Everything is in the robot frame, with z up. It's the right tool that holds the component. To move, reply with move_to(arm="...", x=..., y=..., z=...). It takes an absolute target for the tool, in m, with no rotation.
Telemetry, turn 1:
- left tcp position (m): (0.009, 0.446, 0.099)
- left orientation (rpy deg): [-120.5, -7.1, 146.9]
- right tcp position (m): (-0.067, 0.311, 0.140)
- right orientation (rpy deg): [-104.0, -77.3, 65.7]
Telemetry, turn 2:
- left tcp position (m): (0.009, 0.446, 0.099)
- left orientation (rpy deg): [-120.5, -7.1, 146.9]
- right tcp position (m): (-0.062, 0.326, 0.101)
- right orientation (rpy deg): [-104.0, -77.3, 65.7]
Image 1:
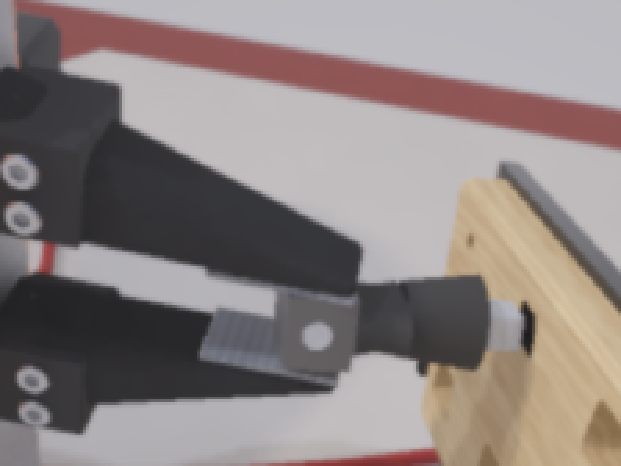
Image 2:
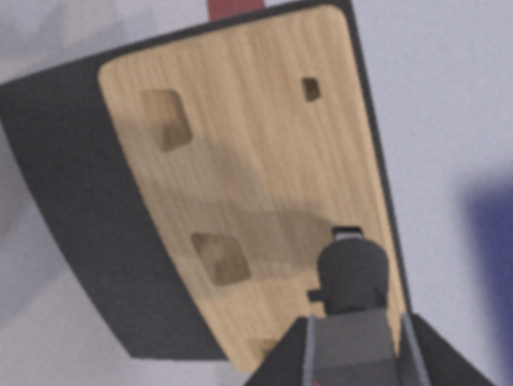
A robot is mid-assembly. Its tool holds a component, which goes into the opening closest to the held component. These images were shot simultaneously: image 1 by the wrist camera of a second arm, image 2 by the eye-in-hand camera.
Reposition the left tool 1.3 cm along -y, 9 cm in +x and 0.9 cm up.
move_to(arm="left", x=0.099, y=0.433, z=0.108)

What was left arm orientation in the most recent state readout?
[-120.5, -7.1, 146.9]
